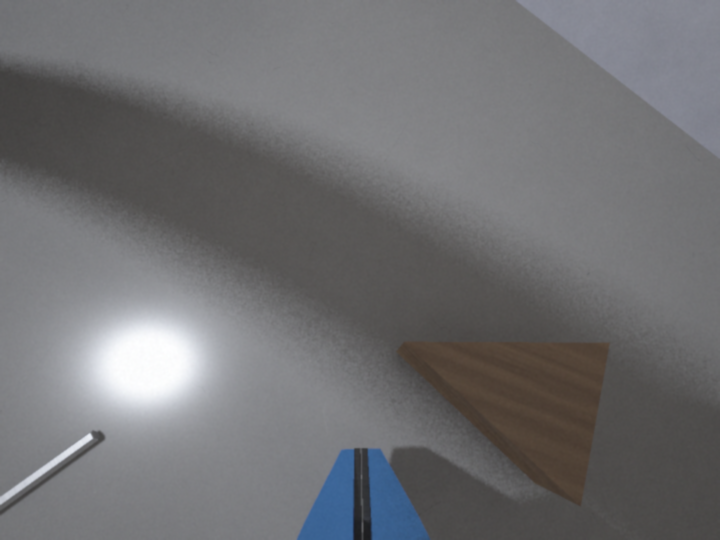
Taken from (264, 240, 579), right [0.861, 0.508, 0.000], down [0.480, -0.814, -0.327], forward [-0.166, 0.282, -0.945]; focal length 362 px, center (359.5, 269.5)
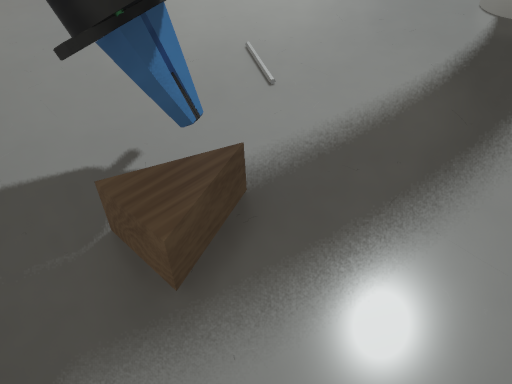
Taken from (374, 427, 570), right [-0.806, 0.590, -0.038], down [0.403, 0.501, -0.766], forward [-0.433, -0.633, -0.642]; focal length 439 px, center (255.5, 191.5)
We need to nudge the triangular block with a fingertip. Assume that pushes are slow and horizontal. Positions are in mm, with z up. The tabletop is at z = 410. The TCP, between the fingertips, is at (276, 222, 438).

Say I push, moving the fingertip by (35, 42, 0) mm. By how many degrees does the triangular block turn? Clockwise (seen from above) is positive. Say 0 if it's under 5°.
0

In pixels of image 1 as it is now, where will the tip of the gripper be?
(502, 404)

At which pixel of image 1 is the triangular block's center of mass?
(511, 392)

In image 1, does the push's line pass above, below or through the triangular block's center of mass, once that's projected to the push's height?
Through it

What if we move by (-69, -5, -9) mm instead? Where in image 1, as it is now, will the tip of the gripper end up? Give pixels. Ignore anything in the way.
(205, 368)

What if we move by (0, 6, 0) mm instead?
(369, 444)

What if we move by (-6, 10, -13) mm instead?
(361, 421)
